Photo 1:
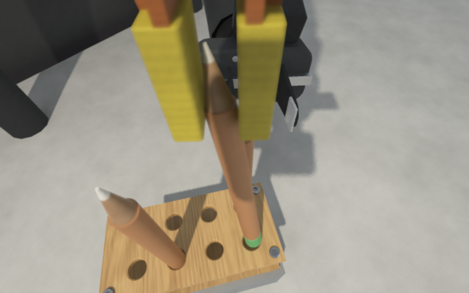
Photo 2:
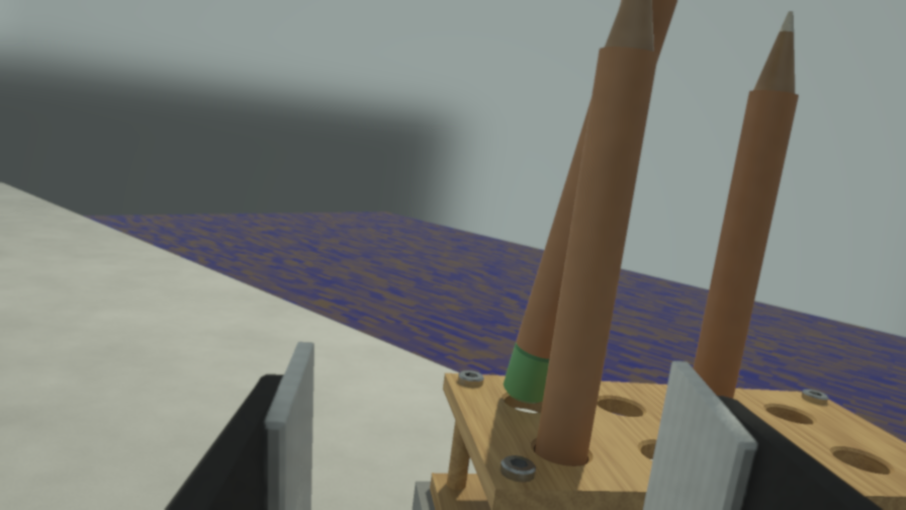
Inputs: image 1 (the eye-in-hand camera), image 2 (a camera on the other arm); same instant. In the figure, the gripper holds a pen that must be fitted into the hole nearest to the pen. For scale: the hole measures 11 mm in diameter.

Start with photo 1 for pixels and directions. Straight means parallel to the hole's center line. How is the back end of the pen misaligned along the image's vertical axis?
Tilted up

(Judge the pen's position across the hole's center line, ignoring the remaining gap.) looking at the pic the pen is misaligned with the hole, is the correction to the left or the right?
to the left

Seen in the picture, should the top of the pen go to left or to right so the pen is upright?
right

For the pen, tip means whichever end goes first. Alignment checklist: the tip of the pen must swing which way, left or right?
left
